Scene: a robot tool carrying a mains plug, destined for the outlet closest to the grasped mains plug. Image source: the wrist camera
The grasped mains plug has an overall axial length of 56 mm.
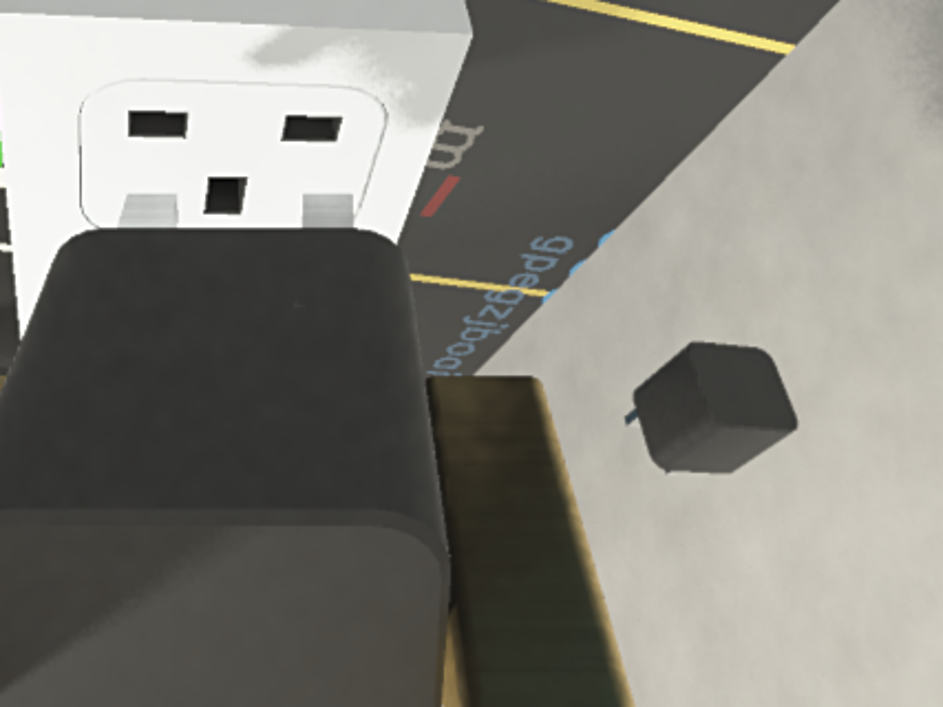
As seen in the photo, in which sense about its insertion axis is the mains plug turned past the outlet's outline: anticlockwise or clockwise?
anticlockwise
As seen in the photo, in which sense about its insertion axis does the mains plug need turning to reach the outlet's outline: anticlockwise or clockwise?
clockwise
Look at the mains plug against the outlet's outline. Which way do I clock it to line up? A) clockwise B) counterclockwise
A
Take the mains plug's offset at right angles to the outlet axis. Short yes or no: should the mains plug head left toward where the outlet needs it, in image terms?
Yes
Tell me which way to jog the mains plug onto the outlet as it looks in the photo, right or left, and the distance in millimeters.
Left, 1.2 millimeters
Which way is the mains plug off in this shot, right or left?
It's off to the right.
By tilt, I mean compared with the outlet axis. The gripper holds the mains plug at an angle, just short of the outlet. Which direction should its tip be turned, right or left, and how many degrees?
Left, 5 degrees
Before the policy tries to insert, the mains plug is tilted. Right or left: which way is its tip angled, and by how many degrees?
Right, 5 degrees
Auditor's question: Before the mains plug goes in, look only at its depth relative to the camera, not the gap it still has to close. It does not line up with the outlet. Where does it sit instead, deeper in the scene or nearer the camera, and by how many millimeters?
Nearer the camera, 7.5 mm
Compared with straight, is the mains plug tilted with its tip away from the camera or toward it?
It's tilted with its tip away from the camera.
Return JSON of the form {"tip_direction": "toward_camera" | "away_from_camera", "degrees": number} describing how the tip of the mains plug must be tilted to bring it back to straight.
{"tip_direction": "toward_camera", "degrees": 24}
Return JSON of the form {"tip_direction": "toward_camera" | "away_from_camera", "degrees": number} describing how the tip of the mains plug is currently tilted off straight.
{"tip_direction": "away_from_camera", "degrees": 24}
